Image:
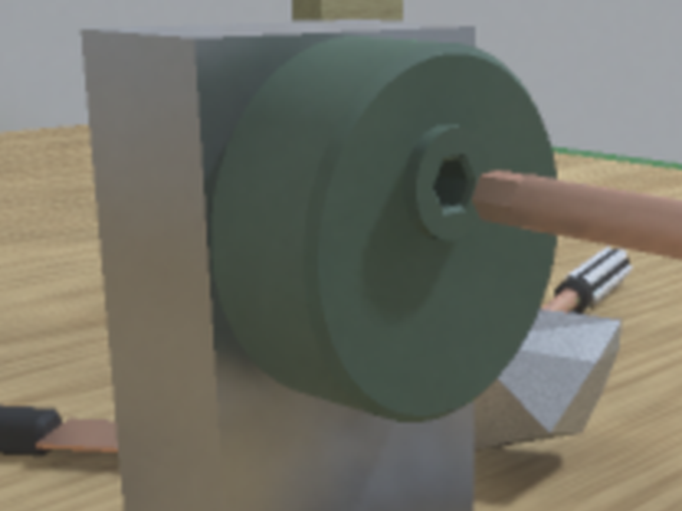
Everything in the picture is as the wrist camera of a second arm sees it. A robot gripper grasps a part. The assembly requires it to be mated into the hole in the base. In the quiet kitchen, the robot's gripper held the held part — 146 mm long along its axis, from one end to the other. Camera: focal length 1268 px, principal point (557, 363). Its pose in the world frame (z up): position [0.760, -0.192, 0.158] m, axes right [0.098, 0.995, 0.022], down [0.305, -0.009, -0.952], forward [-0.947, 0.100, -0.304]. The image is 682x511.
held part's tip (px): (487, 194)
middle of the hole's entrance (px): (454, 184)
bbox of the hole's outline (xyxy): [437, 159, 471, 209]
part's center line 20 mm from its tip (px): (574, 210)
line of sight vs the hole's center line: 50°
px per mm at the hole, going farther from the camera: 3.7
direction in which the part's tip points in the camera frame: [-0.75, -0.21, 0.62]
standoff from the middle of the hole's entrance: 0.55 cm
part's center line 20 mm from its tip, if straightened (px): (580, 209)
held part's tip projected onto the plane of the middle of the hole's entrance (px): (463, 191)
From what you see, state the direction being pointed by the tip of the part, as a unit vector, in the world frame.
[-0.73, -0.69, 0.00]
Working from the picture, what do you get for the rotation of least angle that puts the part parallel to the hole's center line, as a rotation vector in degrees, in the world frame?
[0, 0, 5]
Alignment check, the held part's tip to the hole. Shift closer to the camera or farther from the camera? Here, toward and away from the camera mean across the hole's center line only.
closer
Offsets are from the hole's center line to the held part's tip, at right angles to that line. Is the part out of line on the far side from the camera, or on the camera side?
On the far side from the camera, 2.7 mm.
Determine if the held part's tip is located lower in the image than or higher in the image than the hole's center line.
lower
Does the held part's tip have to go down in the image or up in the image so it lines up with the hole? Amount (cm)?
0.09 cm up
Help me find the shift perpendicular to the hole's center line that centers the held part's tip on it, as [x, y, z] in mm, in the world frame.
[1.8, -1.6, 1.5]
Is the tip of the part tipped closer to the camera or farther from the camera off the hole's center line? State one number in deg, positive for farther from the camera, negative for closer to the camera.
5
